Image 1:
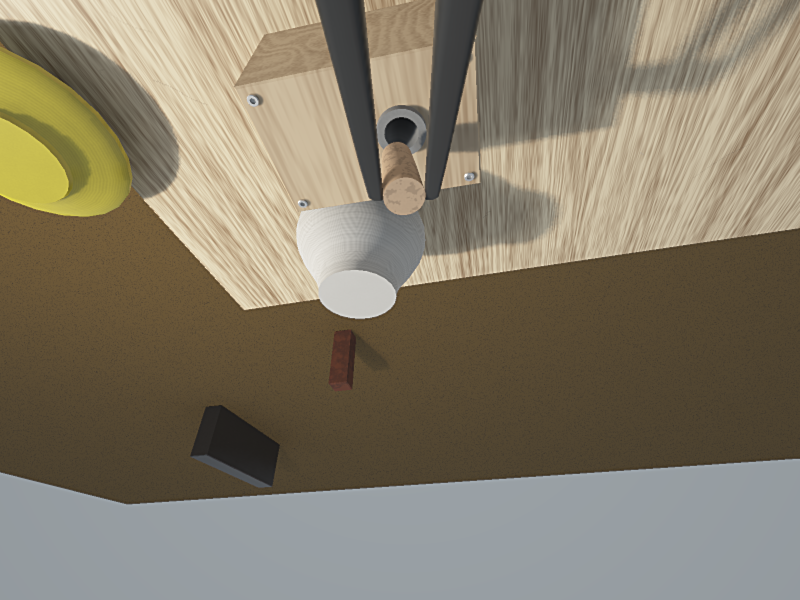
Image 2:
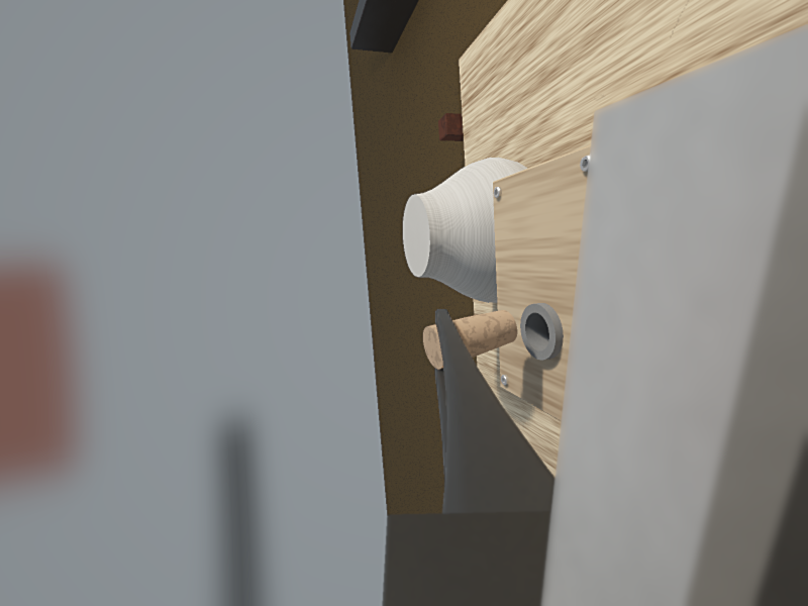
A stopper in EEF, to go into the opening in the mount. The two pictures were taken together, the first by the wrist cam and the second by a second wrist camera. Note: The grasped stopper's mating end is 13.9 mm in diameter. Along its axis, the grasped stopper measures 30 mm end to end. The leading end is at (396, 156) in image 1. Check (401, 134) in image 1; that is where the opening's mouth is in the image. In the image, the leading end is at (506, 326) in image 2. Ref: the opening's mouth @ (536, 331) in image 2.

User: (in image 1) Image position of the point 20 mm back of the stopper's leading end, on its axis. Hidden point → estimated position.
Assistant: (401, 181)

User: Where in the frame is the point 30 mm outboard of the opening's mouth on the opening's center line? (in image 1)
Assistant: (402, 177)

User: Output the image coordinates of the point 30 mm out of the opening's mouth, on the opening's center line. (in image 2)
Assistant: (462, 342)

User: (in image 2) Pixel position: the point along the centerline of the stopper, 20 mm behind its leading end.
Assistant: (459, 339)

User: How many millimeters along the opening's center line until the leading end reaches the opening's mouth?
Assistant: 10.2 mm

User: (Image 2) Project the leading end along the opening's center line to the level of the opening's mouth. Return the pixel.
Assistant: (530, 322)

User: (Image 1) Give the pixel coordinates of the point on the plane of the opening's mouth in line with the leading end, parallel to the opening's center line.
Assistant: (396, 143)

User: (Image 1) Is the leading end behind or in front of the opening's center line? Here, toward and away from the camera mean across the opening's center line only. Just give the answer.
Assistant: Behind

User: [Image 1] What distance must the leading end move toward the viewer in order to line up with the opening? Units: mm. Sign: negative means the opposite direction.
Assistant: 4.1

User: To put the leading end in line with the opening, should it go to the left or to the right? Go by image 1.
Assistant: Right

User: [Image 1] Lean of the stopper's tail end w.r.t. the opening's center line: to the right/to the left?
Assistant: Right

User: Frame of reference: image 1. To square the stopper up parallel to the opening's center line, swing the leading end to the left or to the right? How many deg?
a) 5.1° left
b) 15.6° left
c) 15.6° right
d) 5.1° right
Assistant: d

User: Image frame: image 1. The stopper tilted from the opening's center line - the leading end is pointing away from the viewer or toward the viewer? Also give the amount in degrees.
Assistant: 6.0° away

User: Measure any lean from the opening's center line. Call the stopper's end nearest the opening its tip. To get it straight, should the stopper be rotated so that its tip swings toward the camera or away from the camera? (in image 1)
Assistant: Toward the camera
